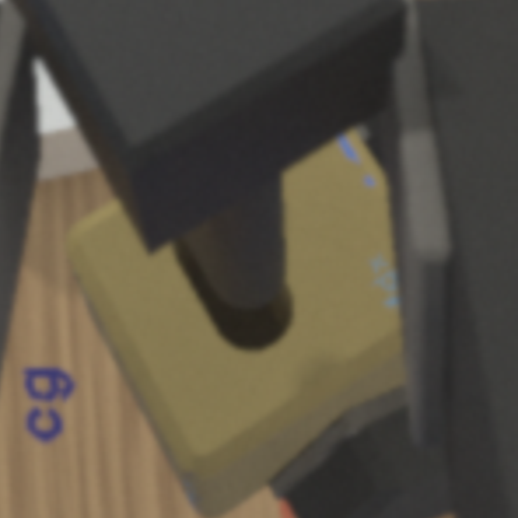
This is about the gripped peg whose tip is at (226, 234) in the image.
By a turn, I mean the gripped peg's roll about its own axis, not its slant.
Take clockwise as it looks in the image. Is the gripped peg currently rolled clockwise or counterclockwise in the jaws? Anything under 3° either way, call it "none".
Counterclockwise
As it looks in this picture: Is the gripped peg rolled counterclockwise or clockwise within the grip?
Counterclockwise
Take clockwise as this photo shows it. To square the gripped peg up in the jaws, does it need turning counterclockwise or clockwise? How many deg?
31° clockwise
